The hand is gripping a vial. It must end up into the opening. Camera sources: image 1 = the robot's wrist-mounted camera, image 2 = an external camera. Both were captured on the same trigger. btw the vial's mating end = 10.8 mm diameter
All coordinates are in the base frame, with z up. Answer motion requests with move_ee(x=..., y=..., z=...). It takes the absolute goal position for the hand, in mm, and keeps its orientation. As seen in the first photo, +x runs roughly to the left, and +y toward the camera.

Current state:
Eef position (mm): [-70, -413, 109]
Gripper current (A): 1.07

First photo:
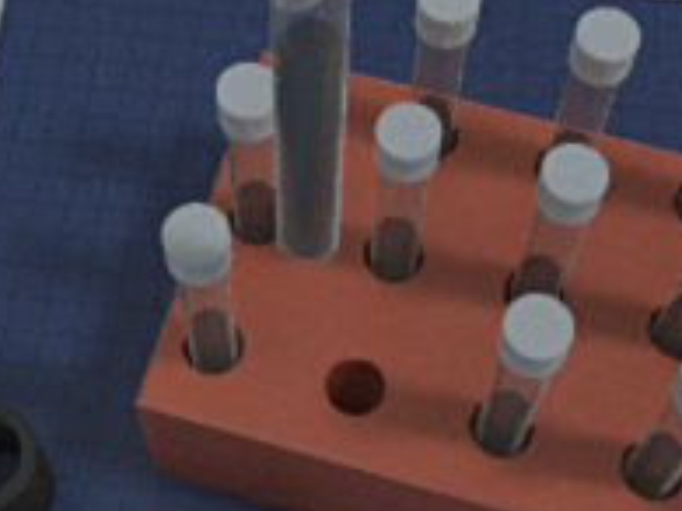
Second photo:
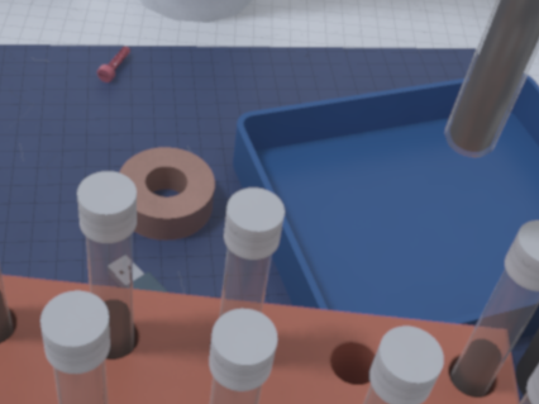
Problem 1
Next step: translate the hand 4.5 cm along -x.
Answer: move_ee(x=-115, y=-413, z=109)
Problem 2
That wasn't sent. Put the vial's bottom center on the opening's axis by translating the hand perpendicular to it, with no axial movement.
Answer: move_ee(x=-81, y=-416, z=109)
